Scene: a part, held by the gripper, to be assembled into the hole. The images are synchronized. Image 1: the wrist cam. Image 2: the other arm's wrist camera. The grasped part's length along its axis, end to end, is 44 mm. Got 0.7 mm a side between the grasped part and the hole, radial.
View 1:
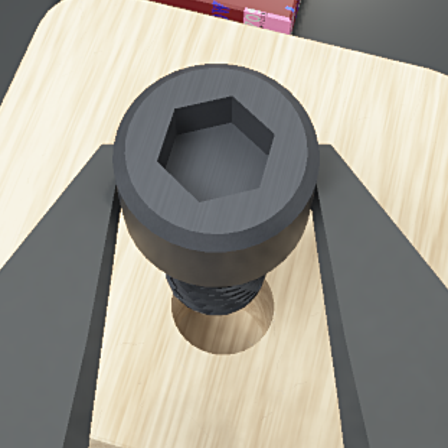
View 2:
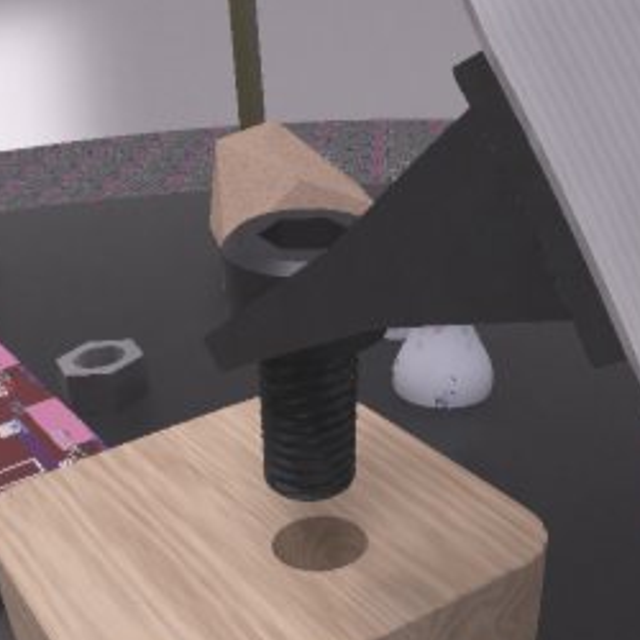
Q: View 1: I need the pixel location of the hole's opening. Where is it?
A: (222, 304)

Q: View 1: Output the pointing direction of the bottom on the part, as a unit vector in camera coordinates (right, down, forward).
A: [0.00, 0.47, 0.89]

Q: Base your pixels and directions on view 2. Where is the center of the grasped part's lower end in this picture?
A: (309, 475)

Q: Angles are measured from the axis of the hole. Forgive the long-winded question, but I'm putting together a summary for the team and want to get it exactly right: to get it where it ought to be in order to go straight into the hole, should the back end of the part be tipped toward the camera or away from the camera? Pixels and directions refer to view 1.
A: Away

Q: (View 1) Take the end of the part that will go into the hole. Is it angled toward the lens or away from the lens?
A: Away from the lens

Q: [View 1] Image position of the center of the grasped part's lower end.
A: (216, 268)

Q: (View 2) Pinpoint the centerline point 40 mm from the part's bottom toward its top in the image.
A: (306, 256)

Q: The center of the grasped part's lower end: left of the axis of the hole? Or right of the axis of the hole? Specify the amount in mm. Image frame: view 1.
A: Left, 1.5 mm

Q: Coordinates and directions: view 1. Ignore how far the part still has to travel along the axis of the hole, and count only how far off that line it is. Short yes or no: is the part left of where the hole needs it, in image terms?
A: Yes

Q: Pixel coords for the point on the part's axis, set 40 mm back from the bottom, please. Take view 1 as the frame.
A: (216, 160)

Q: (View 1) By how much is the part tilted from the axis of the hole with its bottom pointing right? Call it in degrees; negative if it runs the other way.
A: 1.3

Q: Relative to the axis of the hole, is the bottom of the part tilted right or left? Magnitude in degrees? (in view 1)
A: Right, 1.3°

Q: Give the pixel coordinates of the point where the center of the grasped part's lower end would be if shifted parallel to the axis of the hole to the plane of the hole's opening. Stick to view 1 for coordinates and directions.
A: (213, 304)

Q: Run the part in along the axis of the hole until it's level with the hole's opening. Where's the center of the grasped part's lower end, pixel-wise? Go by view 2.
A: (314, 546)

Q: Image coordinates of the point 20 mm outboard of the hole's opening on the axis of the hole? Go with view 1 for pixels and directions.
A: (227, 254)

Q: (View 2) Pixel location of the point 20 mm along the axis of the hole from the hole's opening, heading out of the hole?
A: (313, 445)

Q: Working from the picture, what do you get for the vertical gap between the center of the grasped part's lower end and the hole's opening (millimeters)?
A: 14.9 mm

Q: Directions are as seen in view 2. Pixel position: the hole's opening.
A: (319, 542)

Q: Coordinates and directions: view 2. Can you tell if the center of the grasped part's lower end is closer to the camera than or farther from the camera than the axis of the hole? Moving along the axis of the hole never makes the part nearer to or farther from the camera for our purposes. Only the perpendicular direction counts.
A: Closer

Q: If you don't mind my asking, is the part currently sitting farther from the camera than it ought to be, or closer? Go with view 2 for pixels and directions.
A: closer
